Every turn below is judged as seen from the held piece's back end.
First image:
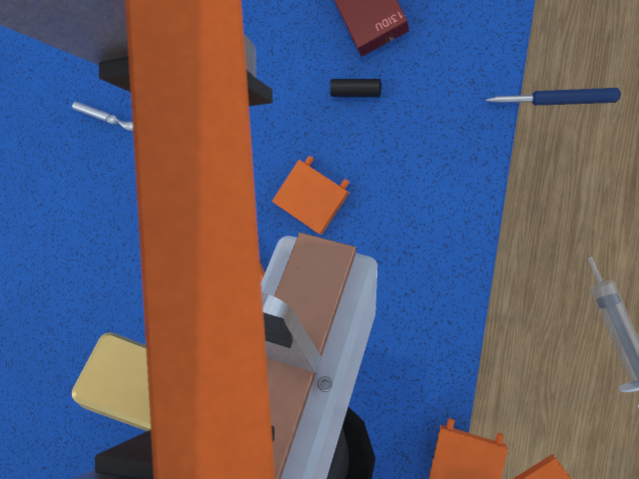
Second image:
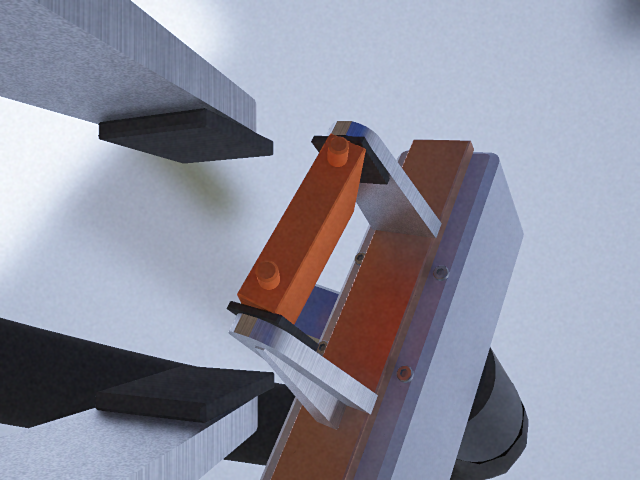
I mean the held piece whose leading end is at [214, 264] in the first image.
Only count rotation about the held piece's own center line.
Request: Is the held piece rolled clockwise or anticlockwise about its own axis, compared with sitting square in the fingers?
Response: anticlockwise
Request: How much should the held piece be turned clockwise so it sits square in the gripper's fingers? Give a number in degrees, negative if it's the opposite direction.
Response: 4
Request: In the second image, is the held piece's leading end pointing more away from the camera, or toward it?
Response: toward
